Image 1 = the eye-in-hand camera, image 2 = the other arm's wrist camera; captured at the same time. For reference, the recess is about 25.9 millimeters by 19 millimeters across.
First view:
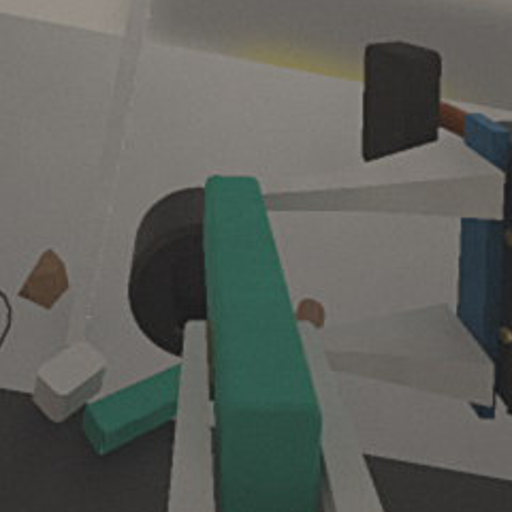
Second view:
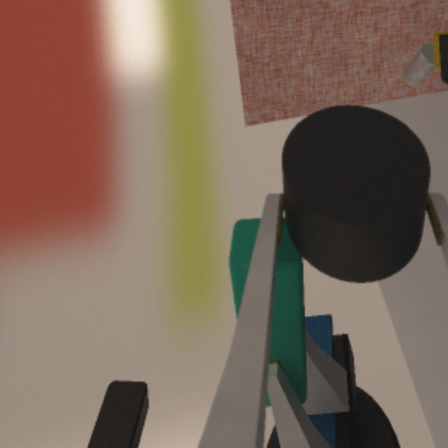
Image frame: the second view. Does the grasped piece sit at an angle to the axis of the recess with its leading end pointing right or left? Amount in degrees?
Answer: 0°
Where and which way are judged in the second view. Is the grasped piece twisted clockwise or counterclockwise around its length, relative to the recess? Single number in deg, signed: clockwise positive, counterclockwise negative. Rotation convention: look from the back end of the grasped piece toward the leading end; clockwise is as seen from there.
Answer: 2
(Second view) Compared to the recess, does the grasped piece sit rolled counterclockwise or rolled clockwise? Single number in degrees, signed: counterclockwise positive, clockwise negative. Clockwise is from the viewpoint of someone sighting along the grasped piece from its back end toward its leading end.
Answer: -2
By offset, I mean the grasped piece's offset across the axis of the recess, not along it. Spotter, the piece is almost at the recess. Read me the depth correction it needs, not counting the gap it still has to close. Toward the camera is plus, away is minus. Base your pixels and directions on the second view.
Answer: -8 mm
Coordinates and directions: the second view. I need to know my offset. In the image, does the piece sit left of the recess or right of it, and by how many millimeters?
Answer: Left of it, 30 mm
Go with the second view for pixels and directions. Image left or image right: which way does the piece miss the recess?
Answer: Image left
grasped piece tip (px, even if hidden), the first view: (231, 210)
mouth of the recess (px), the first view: (204, 297)
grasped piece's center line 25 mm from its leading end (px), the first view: (238, 257)
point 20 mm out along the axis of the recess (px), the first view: (207, 343)
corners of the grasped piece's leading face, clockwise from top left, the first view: (207, 176), (256, 177), (253, 244), (205, 242)
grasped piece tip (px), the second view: (266, 240)
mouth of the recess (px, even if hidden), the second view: (352, 215)
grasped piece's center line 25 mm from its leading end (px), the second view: (270, 286)
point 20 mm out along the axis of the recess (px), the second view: (351, 252)
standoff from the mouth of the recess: 0 mm
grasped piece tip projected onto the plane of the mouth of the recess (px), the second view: (266, 239)
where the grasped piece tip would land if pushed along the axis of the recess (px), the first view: (230, 210)
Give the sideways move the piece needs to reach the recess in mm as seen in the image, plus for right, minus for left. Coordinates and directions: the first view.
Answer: -11 mm
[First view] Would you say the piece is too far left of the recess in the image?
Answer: No
